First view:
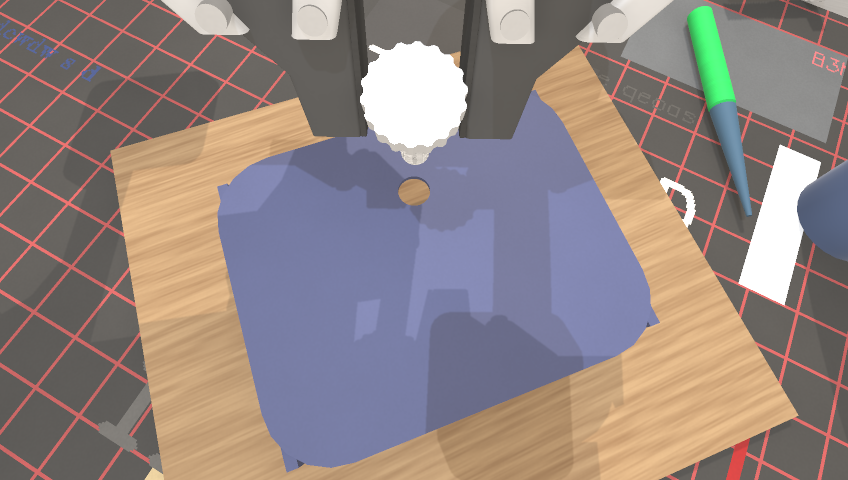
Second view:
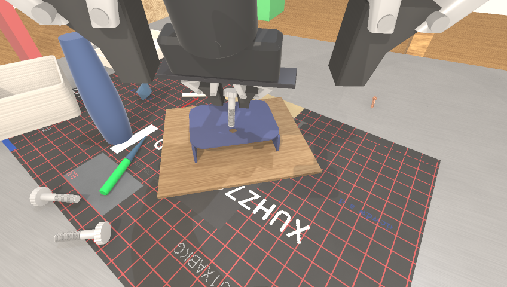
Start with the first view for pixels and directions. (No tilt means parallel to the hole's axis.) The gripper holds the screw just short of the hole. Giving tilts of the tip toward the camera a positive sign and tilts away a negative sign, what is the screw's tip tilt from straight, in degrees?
-17°

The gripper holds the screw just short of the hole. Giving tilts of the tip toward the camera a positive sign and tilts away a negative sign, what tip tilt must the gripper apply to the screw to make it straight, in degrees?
+17°

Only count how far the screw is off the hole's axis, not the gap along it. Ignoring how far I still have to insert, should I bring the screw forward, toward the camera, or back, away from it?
I should bring it forward.

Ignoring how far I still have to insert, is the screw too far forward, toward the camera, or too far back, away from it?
It's too far back.
